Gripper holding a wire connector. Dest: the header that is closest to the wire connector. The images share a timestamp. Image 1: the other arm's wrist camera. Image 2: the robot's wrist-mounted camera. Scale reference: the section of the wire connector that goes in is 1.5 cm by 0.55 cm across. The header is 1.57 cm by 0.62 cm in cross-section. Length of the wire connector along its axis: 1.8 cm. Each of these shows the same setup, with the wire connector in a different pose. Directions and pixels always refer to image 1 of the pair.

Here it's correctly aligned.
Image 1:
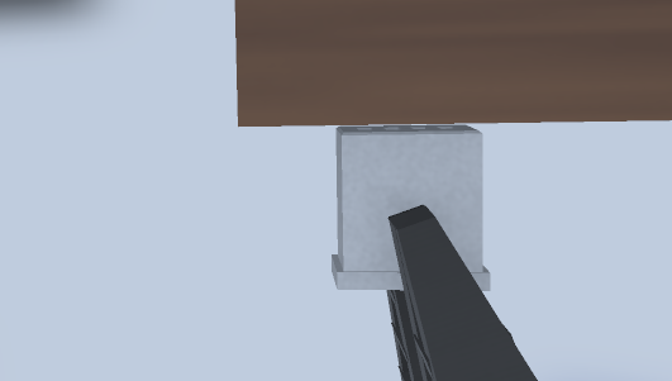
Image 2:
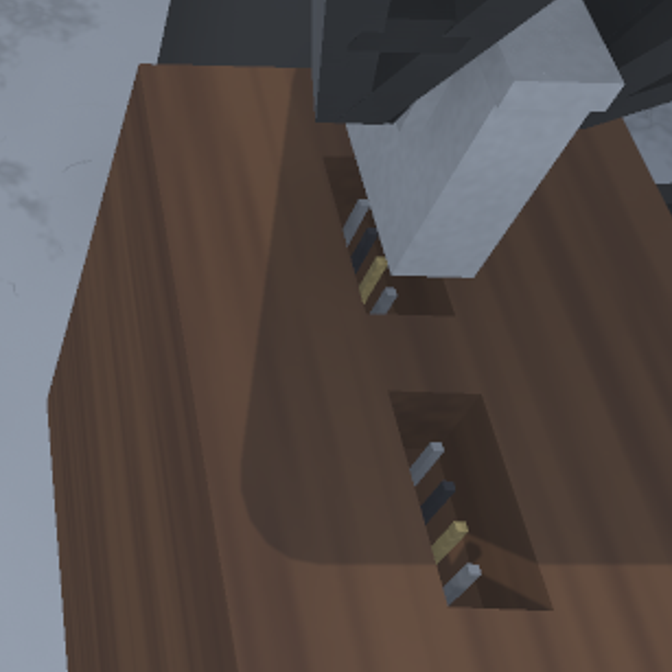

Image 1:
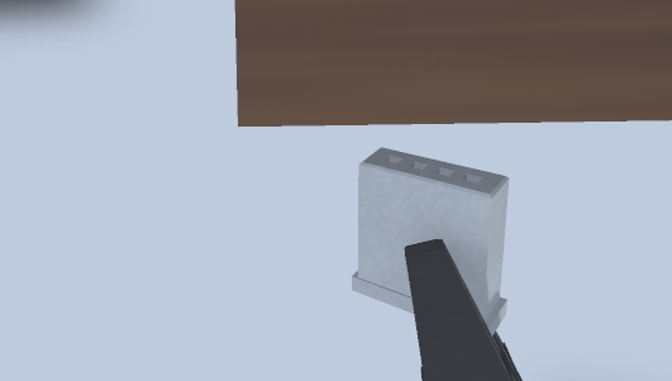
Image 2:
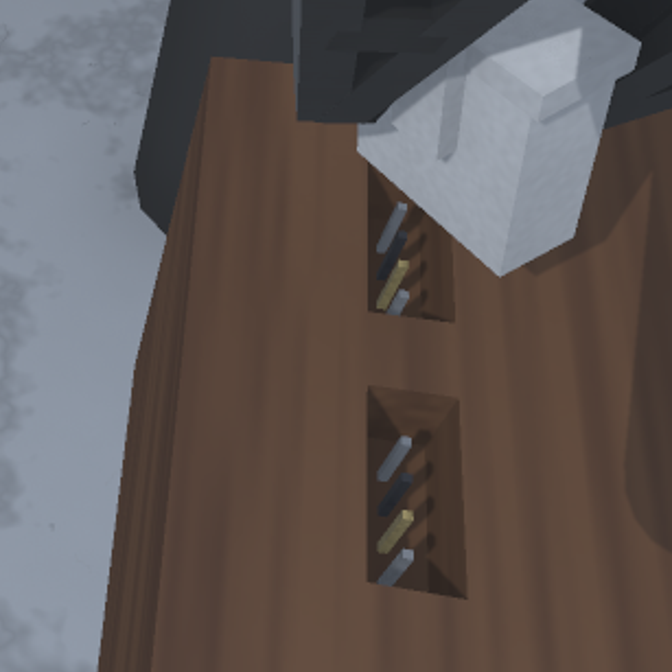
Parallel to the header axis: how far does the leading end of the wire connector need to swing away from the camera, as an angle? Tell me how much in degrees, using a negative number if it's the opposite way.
+14
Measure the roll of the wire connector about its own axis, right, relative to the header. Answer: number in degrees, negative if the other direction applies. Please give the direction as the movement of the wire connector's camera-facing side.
-36
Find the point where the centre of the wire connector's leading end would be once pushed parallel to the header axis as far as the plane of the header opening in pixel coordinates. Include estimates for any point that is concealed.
[430, 98]

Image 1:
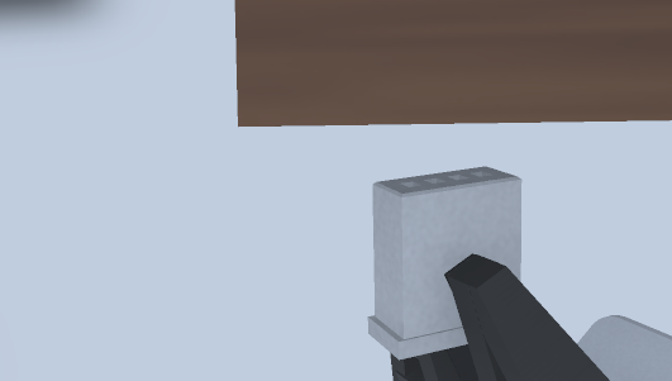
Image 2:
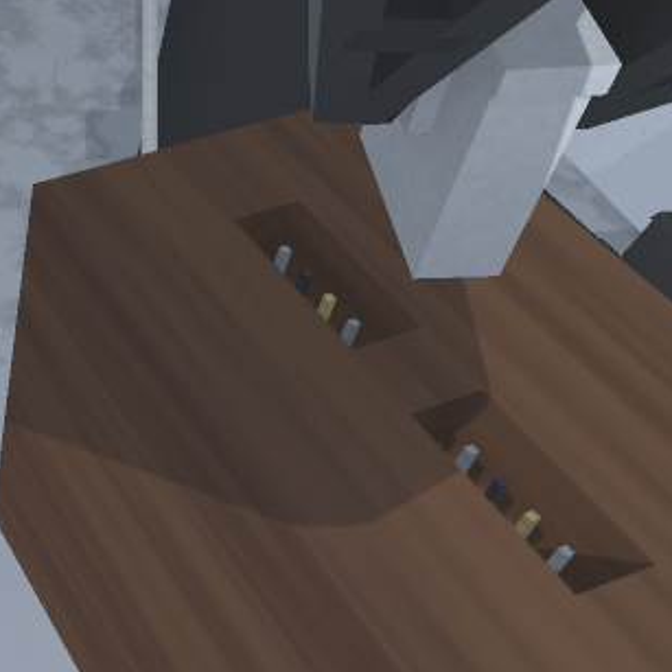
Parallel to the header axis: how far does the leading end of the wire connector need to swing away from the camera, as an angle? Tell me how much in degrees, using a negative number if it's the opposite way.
+3
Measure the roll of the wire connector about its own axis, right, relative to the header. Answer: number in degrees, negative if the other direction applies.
+22
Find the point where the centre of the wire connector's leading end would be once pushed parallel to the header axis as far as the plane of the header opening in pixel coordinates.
[446, 99]
